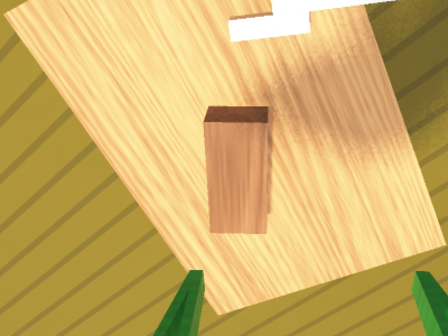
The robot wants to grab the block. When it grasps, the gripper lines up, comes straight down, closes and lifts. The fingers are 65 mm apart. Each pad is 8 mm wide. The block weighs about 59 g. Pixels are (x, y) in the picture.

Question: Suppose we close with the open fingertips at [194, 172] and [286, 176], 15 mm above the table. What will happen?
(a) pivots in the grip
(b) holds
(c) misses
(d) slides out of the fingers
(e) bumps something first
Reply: b
